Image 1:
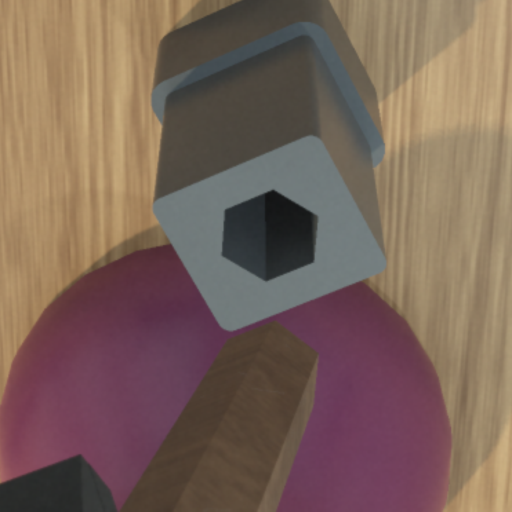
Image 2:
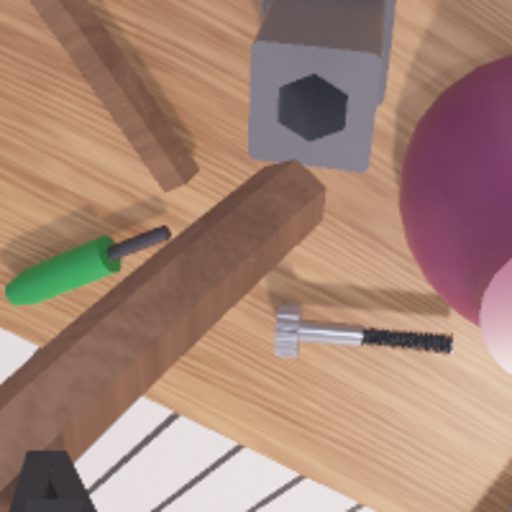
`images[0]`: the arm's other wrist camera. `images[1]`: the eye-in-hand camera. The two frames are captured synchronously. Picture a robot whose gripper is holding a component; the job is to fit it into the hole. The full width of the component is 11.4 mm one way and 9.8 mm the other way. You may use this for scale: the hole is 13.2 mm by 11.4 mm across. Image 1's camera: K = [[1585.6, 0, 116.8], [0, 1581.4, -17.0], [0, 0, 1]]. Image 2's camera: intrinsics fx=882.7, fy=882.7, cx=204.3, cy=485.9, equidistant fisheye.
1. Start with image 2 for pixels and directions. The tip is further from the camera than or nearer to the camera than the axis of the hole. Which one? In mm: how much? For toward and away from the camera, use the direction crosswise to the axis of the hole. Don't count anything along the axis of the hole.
0.2 mm further
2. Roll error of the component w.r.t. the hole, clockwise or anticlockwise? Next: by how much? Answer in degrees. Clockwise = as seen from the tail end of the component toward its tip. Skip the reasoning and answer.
0°
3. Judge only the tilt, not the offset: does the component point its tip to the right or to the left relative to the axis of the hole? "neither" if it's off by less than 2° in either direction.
Right
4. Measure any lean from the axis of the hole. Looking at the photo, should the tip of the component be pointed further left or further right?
It should be pointed further left.
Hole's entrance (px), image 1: (269, 236)
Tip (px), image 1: (270, 372)
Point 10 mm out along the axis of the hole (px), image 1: (270, 280)
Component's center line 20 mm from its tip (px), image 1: (243, 428)
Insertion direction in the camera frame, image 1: [0.08, -0.38, 0.92]
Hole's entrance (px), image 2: (312, 108)
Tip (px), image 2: (293, 193)
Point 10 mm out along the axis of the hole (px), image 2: (306, 135)
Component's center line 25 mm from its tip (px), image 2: (196, 278)
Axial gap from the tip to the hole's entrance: 27.7 mm
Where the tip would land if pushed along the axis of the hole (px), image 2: (312, 109)
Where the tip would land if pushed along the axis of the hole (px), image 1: (268, 236)
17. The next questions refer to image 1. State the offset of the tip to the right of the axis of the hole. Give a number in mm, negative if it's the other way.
-0.1
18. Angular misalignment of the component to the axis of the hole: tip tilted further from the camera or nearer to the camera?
Further
